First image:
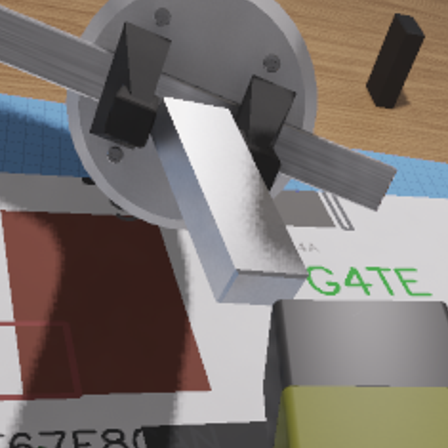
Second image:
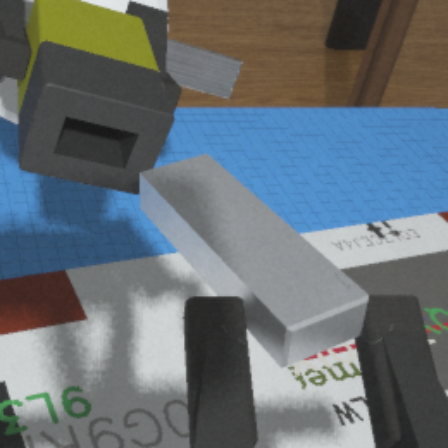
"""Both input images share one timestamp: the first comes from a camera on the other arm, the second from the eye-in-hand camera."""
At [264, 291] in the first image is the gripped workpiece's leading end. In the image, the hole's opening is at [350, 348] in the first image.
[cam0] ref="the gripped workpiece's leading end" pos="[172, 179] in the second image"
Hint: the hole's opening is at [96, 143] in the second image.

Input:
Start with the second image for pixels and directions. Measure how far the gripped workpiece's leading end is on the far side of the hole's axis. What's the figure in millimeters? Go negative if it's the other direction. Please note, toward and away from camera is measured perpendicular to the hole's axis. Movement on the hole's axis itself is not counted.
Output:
5.3
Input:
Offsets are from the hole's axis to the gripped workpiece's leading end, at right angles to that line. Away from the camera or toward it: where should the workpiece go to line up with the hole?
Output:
Toward it
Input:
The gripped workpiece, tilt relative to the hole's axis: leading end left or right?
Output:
left
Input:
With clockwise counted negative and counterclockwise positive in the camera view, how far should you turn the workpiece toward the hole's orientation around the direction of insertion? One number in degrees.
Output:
-20°
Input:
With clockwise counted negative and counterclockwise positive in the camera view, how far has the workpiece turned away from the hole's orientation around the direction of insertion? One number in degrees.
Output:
+20°
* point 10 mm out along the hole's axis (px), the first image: [343, 313]
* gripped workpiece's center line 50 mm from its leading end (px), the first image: [194, 132]
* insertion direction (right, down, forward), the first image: [0.00, 0.71, -0.71]
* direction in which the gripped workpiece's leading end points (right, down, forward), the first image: [0.28, 0.79, -0.54]
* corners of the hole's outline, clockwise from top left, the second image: [65, 116], [139, 134], [124, 169], [53, 153]
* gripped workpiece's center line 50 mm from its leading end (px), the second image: [308, 314]
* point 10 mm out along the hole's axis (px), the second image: [100, 168]
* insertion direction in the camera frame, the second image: [-0.13, -0.63, 0.76]
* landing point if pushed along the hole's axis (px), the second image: [163, 147]
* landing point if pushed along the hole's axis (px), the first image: [268, 335]
